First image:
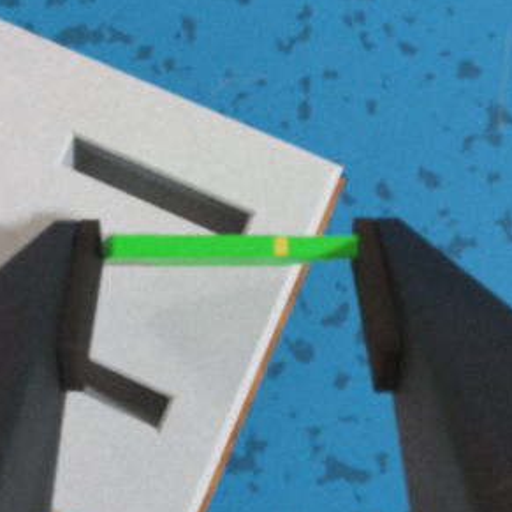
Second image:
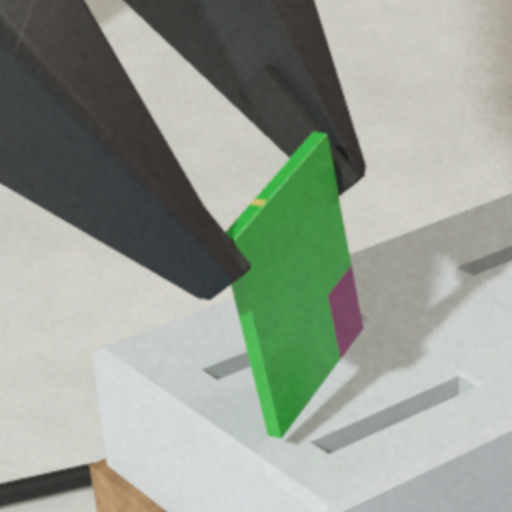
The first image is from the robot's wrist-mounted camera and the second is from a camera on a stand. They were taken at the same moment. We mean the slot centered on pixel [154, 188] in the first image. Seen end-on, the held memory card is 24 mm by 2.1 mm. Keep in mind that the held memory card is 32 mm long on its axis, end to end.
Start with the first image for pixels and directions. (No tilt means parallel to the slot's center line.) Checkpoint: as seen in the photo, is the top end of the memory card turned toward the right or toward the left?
right
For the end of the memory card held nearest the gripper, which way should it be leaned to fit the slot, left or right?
left
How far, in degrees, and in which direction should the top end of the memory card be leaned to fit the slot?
10.8° to the left
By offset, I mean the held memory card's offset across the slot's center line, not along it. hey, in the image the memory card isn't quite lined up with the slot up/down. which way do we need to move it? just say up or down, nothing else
up
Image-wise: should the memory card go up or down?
Up
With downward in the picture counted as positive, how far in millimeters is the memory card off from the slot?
+9 mm
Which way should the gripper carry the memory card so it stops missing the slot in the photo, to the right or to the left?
It should carry it to the left.
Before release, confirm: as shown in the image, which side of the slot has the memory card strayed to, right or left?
Right
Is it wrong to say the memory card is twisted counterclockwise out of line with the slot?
No
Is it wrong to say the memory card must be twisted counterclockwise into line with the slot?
Yes
